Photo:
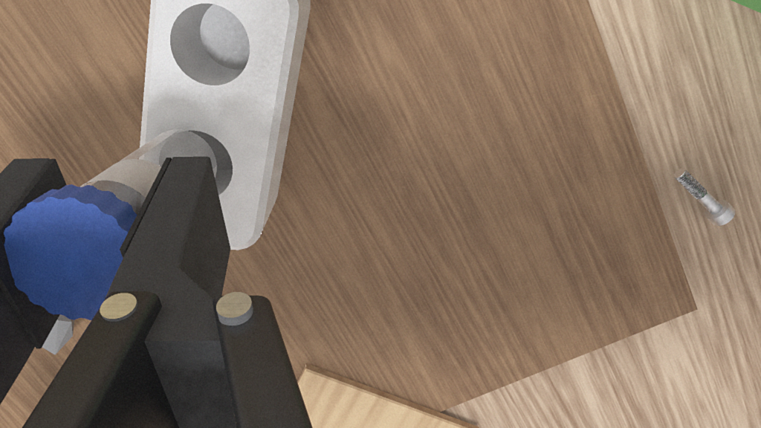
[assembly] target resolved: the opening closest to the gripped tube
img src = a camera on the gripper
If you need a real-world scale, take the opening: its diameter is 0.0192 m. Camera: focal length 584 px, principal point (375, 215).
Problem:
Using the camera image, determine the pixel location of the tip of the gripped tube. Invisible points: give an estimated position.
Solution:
(182, 162)
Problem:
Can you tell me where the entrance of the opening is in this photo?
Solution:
(195, 166)
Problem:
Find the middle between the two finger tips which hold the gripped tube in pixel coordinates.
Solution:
(128, 207)
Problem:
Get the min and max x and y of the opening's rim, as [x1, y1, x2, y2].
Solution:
[159, 130, 232, 200]
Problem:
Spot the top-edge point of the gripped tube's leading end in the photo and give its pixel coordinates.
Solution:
(179, 132)
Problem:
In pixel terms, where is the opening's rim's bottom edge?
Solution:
(200, 200)
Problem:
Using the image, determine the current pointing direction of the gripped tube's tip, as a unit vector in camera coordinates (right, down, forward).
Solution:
[0.00, -0.36, 0.93]
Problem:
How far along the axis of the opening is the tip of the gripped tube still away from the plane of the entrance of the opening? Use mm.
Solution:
1.8 mm
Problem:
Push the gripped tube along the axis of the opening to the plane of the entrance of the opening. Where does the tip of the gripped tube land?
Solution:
(185, 160)
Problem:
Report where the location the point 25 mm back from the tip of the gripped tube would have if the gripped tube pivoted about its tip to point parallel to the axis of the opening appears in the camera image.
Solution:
(147, 197)
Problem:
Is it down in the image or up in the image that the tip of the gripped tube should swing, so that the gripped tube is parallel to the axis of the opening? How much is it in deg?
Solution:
2° up
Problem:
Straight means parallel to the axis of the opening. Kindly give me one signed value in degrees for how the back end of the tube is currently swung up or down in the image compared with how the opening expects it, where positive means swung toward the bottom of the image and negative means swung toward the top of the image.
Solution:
-2°
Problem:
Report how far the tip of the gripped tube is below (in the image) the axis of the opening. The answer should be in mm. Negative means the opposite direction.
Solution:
-1.5
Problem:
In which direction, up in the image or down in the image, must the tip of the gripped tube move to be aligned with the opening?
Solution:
down
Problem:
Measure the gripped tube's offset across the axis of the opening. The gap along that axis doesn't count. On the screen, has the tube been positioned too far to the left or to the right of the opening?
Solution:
It has been positioned too far to the left.
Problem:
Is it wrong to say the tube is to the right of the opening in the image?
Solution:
Yes
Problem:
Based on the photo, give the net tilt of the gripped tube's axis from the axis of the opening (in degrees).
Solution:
2
